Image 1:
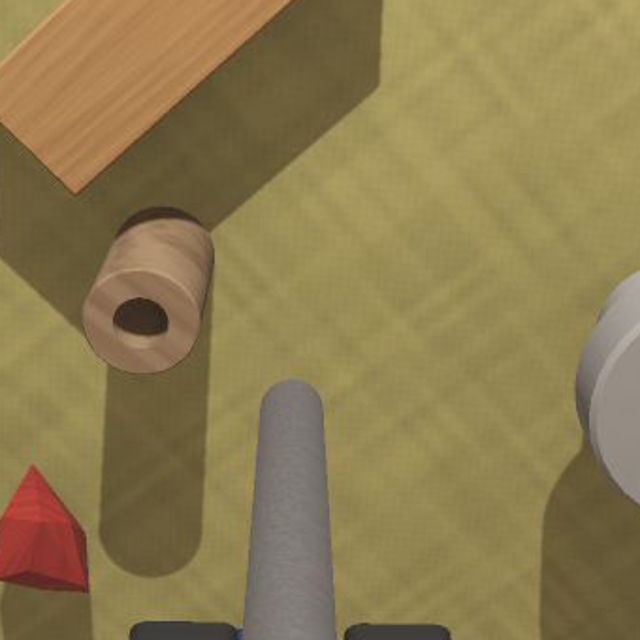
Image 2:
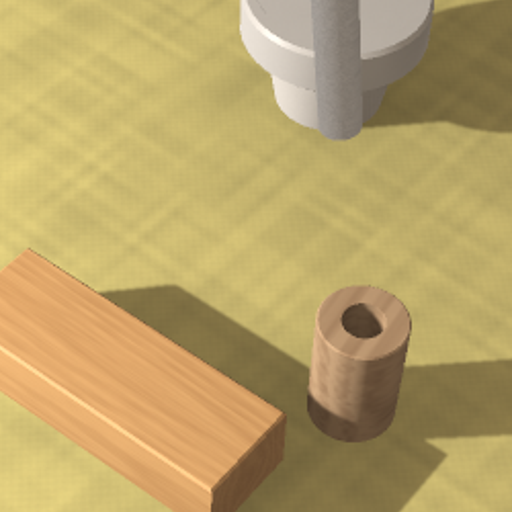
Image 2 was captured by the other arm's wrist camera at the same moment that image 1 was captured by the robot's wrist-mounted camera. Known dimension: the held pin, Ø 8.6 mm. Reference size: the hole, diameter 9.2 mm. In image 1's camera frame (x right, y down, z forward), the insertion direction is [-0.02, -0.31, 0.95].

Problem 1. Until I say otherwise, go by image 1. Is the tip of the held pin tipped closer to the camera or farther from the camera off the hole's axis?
farther
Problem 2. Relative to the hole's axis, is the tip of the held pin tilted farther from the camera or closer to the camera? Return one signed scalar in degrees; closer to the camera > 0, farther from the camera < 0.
-7
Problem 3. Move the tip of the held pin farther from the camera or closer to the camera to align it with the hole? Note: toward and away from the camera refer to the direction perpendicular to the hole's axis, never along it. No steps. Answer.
farther
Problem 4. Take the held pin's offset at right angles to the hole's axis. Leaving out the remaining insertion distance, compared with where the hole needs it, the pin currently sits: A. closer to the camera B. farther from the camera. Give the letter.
A
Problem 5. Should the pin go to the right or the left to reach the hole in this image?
The left
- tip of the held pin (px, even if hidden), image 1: (291, 406)
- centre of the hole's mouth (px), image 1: (140, 323)
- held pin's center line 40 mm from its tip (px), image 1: (290, 573)
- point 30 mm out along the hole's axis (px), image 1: (108, 421)
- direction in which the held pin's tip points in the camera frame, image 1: [-0.03, -0.20, 0.98]
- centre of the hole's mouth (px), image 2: (363, 320)
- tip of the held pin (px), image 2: (340, 128)
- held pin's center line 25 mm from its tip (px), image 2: (336, 27)
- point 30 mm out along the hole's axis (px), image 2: (379, 218)
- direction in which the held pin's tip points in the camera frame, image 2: [0.08, 0.56, 0.83]
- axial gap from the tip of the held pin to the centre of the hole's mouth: 29 mm
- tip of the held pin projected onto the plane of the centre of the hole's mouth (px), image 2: (329, 230)
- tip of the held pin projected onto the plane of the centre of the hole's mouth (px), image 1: (293, 313)
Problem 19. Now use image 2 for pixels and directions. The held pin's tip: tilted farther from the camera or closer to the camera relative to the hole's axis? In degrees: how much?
farther, 2°
